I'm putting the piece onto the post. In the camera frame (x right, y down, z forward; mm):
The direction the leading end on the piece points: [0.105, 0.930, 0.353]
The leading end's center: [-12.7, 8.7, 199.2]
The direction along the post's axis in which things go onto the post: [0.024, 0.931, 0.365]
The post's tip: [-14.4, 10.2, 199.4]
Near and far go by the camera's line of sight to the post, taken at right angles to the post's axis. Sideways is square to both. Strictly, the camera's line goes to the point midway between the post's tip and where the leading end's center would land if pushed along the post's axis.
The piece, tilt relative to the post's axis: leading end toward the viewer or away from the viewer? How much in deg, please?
1 deg toward
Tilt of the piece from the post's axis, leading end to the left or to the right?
Right
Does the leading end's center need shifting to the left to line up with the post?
Yes
